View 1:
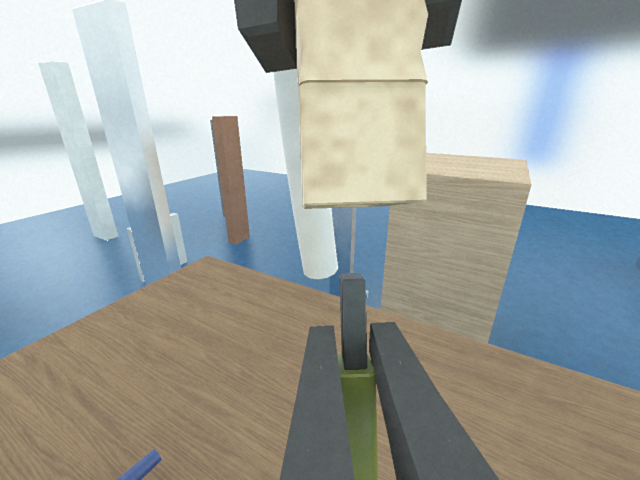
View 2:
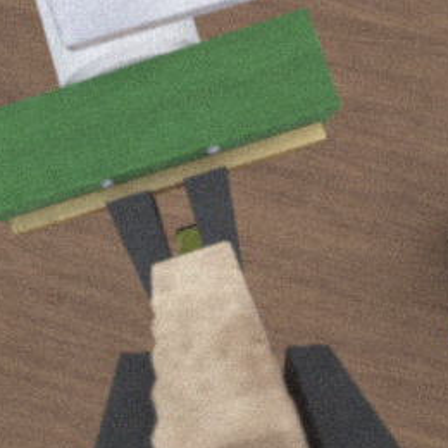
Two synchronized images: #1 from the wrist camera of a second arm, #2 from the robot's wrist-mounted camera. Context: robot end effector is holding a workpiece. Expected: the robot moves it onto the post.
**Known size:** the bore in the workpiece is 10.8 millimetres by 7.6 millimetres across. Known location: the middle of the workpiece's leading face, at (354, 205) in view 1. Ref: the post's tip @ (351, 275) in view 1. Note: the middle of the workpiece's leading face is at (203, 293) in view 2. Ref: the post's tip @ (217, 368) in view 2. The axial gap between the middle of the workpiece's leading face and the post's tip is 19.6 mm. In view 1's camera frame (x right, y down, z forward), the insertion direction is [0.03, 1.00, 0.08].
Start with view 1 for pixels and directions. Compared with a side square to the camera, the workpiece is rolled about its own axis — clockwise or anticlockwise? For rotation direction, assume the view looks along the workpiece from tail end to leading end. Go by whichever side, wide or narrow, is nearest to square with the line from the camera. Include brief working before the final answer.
Across its leading end, its midline runs from (303, 207) to (404, 204)
Square to the camera, that would run from (303, 207) to (407, 203)
So it's rolled about 10° anticlockwise
So: Anticlockwise
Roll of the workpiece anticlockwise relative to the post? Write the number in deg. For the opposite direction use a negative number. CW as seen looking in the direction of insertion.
4
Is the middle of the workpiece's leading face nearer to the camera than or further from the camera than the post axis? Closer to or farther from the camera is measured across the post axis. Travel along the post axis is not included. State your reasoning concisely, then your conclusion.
View 1: leading end at (354, 205), post at (351, 275)
View 2: leading end at (203, 293), post at (217, 368)
Let g be the gap along the axis, d the offset away from view 1's camera, and s the offset to the right in view 1
s ≈ 1.1 mm
In view 1 it looks 12.6 mm out along the axis: 0.98 g + 0.19 d = 12.6
In view 2 it looks -16.6 mm out along the axis: 0.58 g + 0.81 d - 0.03 s = -16.6
Solving: g = 19.5 mm, d = -34.4 mm
So: Nearer
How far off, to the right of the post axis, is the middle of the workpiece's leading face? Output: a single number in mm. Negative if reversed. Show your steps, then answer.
Leading end at (354, 205), post at (351, 275)
Gap along the axis ≈ 19.6 mm
Pushed straight on, it lands at (357, 311)
Its miss has a component of 4.5 px to the right
Scale that way ≈ 4.16 px/mm
Offset = 4.5 / 4.16 = 1.1 mm
So: 1.1
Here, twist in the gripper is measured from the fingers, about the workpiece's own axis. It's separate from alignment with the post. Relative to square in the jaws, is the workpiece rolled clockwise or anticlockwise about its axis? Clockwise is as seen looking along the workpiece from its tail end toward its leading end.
Anticlockwise
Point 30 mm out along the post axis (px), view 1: (348, 173)
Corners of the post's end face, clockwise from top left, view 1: (340, 273), (359, 272), (363, 278), (342, 279)
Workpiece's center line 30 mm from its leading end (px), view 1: (350, 32)
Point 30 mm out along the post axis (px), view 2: (233, 445)
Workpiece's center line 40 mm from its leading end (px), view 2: (229, 410)
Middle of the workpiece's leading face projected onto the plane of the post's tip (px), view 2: (196, 259)
